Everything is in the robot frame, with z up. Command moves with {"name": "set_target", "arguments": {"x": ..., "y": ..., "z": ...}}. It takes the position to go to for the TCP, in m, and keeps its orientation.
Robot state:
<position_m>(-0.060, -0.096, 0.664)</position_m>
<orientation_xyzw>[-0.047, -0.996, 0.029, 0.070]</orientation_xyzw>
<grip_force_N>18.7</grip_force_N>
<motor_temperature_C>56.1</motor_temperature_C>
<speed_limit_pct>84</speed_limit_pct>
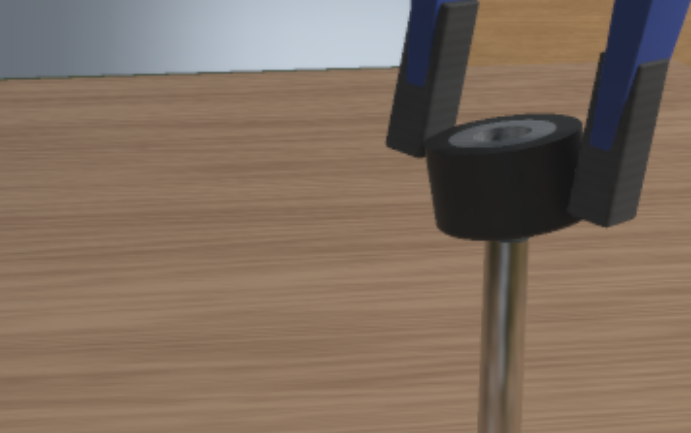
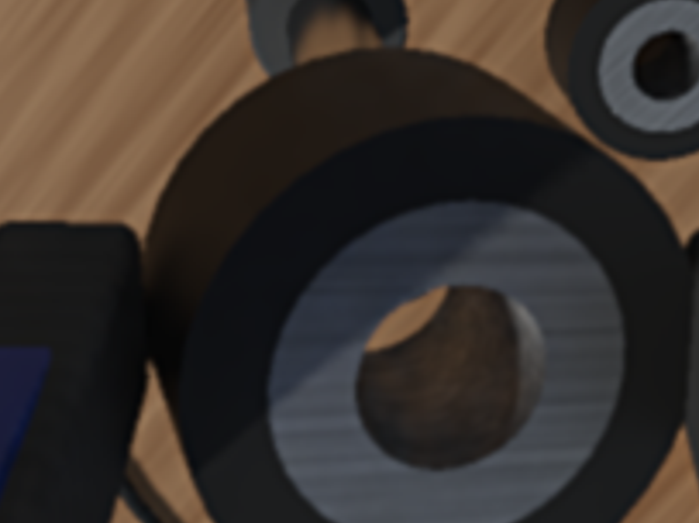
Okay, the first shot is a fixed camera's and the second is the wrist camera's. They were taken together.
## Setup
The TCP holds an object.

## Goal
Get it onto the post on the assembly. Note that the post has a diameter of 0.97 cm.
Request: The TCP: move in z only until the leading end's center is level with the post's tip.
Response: {"name": "set_target", "arguments": {"x": -0.060, "y": -0.096, "z": 0.659}}

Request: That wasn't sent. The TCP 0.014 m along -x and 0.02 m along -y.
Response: {"name": "set_target", "arguments": {"x": -0.074, "y": -0.116, "z": 0.664}}
